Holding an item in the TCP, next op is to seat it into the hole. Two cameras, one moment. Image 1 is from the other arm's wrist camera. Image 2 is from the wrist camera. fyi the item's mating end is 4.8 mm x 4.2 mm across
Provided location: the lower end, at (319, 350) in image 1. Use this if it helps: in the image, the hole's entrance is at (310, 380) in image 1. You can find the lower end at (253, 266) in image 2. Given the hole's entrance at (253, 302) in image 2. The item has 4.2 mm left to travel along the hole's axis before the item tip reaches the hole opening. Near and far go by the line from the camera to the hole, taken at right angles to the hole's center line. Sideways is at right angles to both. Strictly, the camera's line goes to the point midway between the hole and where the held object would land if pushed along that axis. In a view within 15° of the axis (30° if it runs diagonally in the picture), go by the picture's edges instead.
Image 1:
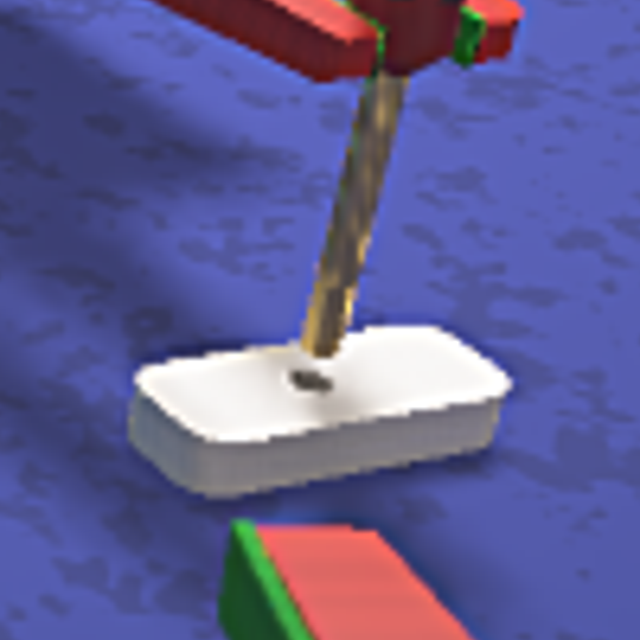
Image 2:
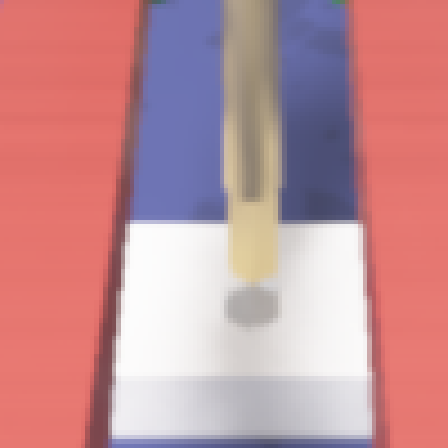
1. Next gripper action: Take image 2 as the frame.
It's lined up and straight, so guide it straight in.
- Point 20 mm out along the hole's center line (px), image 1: (347, 231)
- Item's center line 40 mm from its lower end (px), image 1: (396, 38)
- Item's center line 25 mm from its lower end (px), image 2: (251, 45)
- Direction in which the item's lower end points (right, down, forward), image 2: [0.00, 0.87, 0.49]
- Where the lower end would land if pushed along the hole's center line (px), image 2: (253, 300)
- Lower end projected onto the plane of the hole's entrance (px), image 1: (312, 381)
